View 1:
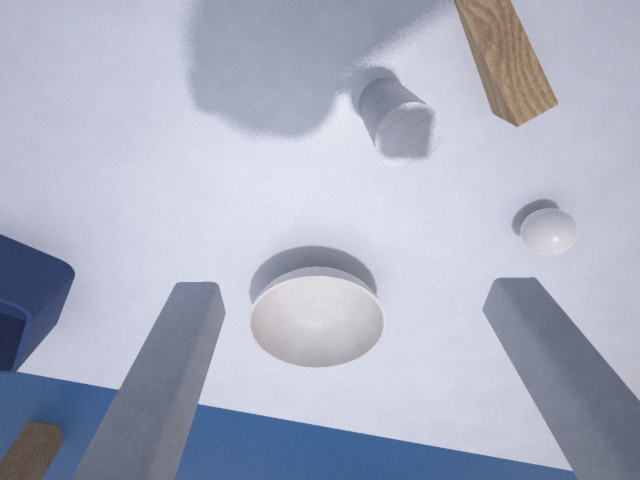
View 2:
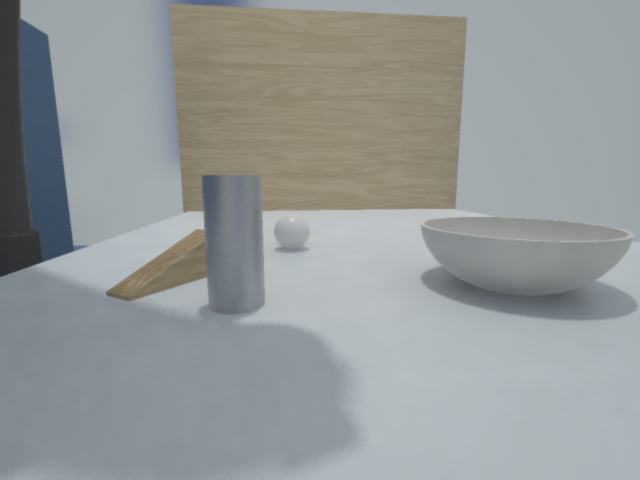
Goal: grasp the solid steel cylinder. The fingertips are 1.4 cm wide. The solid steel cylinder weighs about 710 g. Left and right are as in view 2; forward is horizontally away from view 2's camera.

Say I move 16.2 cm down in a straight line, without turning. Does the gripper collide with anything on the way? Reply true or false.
true
